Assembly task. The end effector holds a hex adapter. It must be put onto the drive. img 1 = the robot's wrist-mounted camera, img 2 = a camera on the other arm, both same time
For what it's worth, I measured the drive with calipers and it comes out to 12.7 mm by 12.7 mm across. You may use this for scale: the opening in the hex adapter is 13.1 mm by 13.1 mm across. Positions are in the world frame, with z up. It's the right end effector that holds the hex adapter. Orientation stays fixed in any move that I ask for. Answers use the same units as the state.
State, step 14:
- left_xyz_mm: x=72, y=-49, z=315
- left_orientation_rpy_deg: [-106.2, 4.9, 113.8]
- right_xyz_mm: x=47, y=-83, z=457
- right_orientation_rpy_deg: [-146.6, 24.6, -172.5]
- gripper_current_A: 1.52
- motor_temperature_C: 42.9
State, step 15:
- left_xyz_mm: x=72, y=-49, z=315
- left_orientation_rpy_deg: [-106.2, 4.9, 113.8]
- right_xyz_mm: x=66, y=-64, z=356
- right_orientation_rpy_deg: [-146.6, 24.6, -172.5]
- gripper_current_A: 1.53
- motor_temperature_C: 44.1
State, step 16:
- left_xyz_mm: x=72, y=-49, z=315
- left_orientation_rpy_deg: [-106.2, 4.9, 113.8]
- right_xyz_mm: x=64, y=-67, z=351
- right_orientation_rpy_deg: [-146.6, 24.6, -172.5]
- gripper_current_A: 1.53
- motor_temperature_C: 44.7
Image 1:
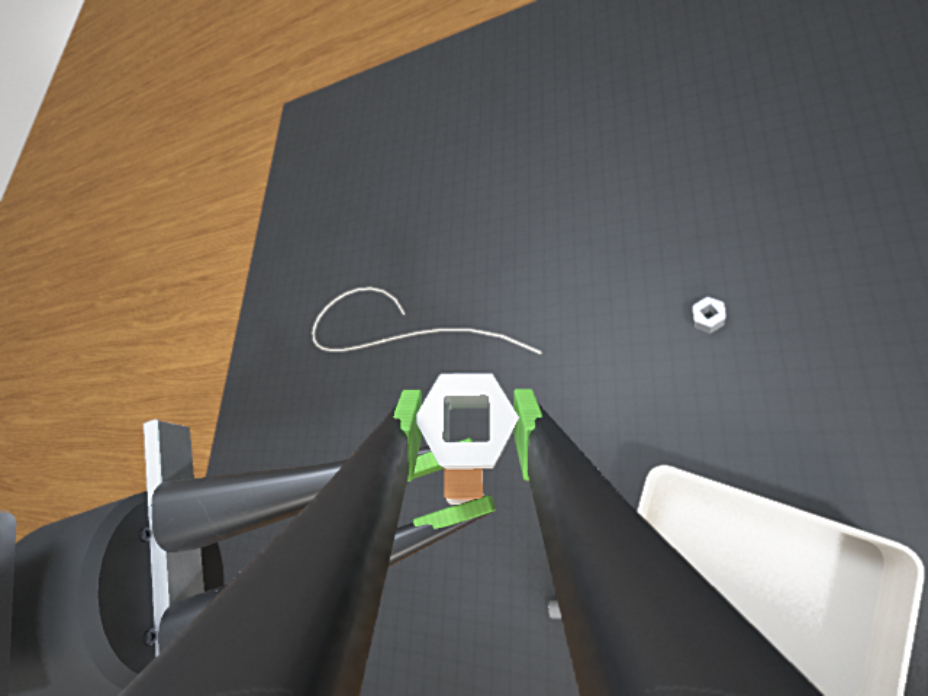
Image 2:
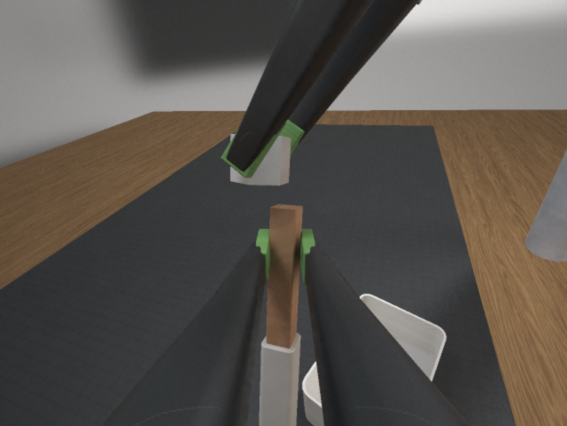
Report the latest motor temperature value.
44.7 C
